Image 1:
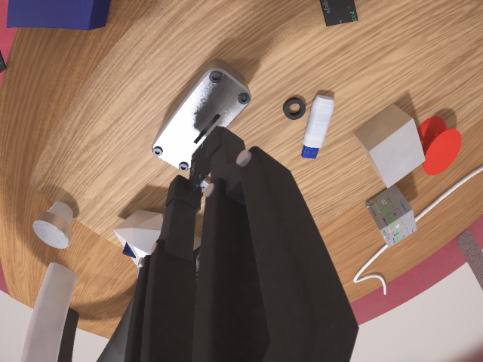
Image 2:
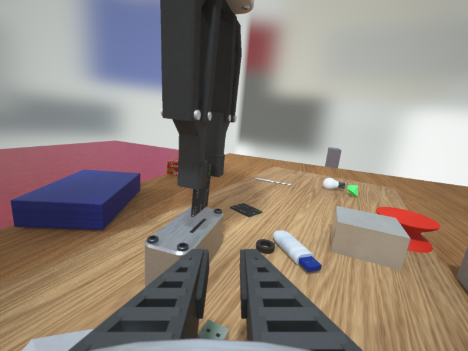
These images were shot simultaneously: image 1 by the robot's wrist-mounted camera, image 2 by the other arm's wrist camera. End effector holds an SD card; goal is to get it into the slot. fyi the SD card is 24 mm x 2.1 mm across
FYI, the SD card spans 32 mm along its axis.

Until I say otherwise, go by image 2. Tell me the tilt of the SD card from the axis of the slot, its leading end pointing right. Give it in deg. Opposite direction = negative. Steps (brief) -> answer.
Leading end at (199, 210)
10 mm back along its center line: (201, 197)
If it were straight, that would be at (200, 197)
The difference has a component of 0.5 px right
At about 1.47 px/mm, that's 0.5 / 1.47 = 0.3 mm
Its back end leans asin(0.3 / 10) = 2° that way, so its leading end points left
So: -2
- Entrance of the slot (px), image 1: (206, 129)
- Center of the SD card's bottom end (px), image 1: (205, 141)
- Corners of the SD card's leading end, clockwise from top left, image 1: (216, 125), (219, 127), (194, 156), (191, 154)
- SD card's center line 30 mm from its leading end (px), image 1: (204, 174)
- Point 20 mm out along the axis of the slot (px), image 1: (204, 146)
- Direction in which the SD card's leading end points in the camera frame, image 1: [-0.11, -0.64, 0.76]
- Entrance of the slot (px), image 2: (198, 225)
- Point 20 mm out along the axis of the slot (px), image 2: (200, 198)
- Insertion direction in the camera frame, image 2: [-0.09, 0.97, 0.24]
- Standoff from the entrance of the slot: 11.6 mm
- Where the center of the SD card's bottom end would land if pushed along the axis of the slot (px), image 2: (198, 226)
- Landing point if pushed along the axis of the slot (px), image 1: (206, 131)
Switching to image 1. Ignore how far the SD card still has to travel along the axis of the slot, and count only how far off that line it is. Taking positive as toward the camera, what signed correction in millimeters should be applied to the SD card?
+1.6 mm
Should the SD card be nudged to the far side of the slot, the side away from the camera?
No
